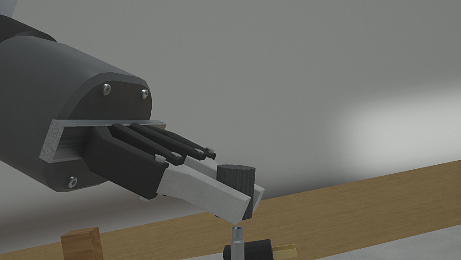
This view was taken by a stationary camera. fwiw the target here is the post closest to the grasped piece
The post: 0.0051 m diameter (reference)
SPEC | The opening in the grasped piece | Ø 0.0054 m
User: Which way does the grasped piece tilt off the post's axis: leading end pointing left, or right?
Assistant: Left
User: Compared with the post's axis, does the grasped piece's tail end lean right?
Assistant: Yes
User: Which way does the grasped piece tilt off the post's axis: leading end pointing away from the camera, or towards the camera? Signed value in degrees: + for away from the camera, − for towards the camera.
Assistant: 1.6
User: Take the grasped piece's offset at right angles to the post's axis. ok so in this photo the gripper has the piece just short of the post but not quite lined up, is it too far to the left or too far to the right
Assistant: too far to the left
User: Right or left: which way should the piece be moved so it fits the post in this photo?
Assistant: right
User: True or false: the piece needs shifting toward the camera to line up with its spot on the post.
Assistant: False
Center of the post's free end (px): (237, 226)
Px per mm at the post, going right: 2.3
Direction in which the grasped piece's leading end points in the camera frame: [-0.07, 1.00, 0.04]
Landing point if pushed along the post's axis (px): (233, 227)
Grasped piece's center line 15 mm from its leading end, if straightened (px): (232, 180)
